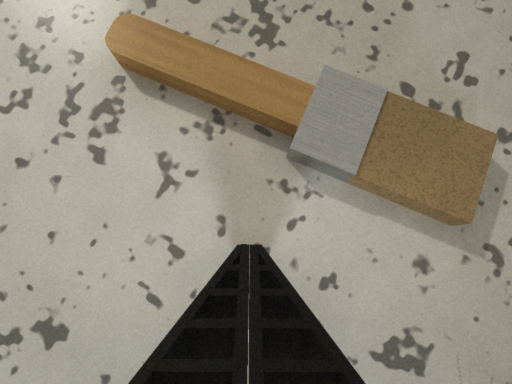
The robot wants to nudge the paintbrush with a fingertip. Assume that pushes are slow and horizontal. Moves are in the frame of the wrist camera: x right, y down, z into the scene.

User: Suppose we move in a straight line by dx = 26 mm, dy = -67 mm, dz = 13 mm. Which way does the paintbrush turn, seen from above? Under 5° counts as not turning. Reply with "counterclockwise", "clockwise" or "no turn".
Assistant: clockwise

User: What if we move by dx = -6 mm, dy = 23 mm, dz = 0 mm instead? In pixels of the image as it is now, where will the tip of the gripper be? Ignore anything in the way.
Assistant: (231, 322)
